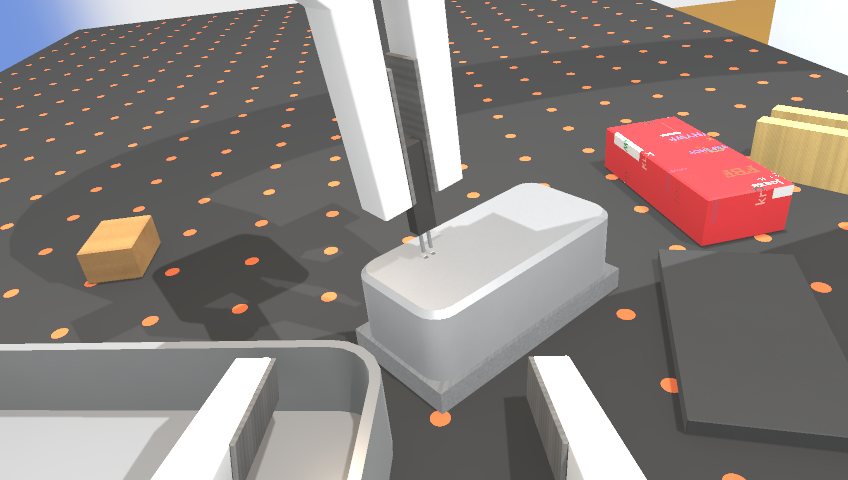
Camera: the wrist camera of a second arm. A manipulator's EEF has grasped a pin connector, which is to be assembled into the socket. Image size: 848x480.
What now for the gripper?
Swing the pin connector's back end 4° right and 3° to the far side, pivoting on its lower end. Then slide it straight in.
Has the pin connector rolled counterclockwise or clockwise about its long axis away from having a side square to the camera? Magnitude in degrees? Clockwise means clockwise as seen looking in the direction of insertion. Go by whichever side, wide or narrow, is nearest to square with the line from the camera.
Can't tell exactly from this view: probably between 10° counterclockwise and 46° counterclockwise. I'd look again from closer, or from another side.
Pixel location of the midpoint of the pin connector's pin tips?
(427, 249)
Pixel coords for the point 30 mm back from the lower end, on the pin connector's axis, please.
(408, 146)
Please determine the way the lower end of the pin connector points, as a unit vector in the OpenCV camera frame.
[0.16, 0.83, 0.53]
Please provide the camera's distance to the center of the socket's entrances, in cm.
16.4 cm
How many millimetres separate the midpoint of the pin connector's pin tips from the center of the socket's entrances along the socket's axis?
1.9 mm
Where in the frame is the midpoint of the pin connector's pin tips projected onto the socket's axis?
(428, 248)
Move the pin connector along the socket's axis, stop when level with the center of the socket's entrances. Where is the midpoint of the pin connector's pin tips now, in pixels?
(427, 255)
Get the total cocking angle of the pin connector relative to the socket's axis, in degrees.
5°
